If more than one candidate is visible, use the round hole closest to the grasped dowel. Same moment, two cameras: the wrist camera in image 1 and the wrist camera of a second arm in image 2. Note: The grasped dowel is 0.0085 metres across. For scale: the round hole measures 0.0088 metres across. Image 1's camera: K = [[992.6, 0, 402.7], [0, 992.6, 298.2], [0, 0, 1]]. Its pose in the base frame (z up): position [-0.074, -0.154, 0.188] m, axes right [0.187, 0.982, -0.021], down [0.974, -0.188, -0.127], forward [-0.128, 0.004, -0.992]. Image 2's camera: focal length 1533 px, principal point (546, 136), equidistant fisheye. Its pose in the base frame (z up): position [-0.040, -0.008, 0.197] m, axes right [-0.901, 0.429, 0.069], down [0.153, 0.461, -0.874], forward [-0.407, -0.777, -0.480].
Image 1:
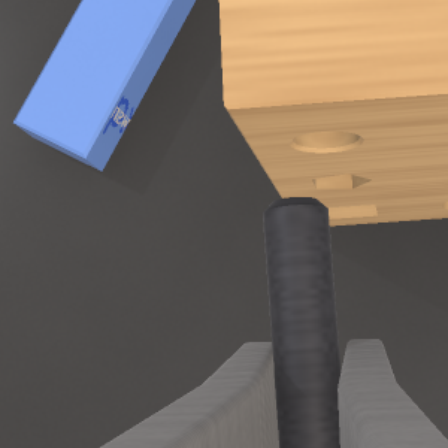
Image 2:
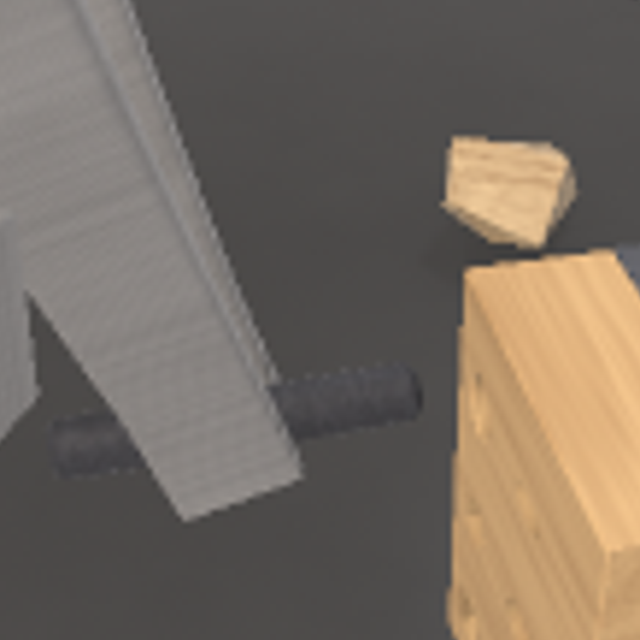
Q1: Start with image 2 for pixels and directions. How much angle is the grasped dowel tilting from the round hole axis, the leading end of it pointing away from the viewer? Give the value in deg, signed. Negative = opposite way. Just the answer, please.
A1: -1
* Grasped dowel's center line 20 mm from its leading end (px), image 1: (306, 354)
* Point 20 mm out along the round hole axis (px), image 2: (340, 427)
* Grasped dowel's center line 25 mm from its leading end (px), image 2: (242, 419)
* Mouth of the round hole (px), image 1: (326, 142)
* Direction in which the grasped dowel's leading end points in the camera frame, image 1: [-0.08, -0.99, 0.09]
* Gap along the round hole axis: 0.0079 m
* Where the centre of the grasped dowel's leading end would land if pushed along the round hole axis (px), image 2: (471, 381)
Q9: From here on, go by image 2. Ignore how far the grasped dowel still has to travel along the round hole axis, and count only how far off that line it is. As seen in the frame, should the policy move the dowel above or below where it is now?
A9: Below
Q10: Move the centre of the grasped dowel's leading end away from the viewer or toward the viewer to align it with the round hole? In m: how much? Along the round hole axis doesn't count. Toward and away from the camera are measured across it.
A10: 0.0027 m toward
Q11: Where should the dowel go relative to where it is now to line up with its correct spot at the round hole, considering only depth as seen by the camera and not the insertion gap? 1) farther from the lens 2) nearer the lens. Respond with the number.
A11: 2
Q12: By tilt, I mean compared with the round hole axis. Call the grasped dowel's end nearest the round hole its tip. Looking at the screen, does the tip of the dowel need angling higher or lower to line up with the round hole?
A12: Lower
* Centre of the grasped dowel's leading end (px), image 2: (417, 389)
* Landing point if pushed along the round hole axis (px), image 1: (291, 142)
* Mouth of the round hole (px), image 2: (479, 407)
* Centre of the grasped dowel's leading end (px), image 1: (294, 201)
